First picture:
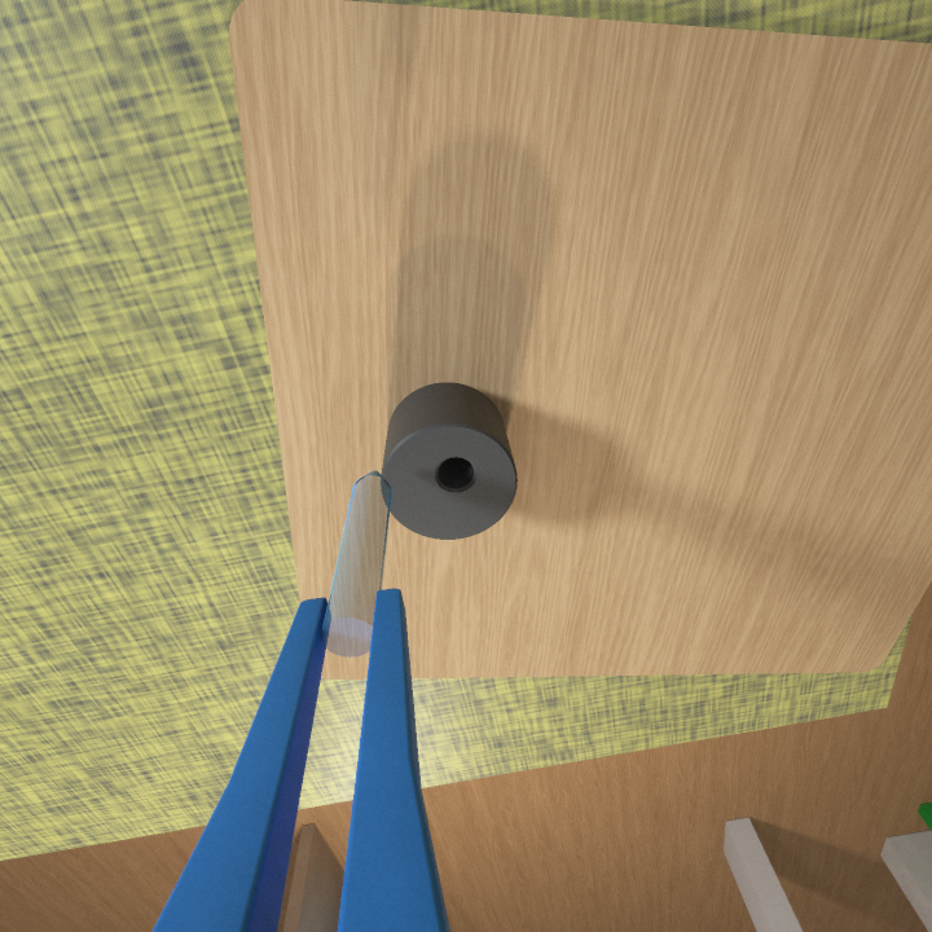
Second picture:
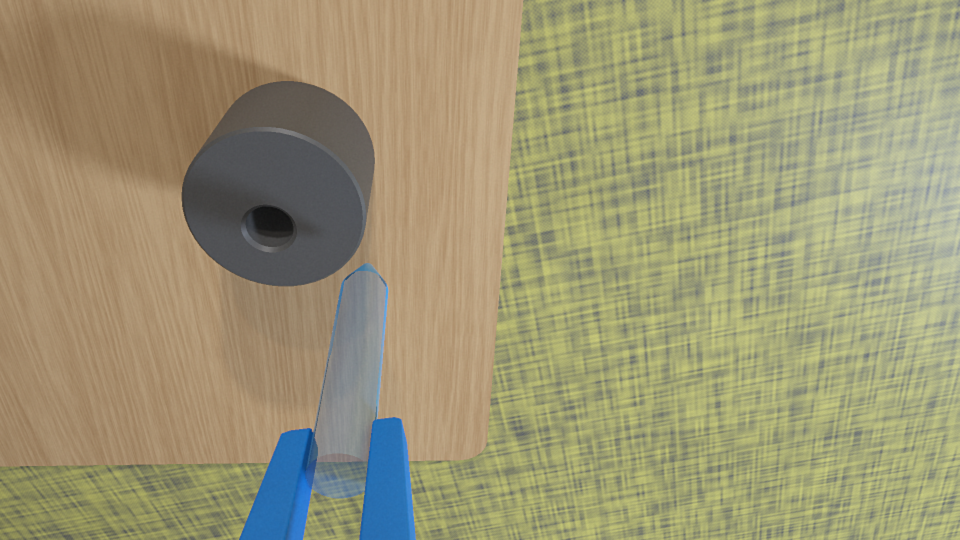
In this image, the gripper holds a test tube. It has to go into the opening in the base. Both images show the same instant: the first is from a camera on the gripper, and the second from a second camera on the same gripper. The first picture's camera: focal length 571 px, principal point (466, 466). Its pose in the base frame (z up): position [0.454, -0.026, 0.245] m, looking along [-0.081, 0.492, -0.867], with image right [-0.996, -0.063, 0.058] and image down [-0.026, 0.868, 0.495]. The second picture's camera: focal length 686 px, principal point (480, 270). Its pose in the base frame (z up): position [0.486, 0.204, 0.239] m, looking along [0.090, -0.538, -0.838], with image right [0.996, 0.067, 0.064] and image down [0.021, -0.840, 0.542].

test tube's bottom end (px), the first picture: (374, 474)
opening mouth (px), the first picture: (456, 474)
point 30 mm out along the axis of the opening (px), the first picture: (459, 516)
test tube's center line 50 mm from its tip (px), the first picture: (361, 557)
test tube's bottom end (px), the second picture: (367, 267)
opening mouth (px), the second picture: (268, 229)
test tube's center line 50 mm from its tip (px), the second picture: (353, 374)
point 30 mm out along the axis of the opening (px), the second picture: (248, 281)
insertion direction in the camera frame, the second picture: [-0.06, -0.54, 0.84]
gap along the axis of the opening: 11.8 mm
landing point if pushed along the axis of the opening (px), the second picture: (370, 248)
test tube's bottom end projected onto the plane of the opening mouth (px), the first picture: (377, 459)
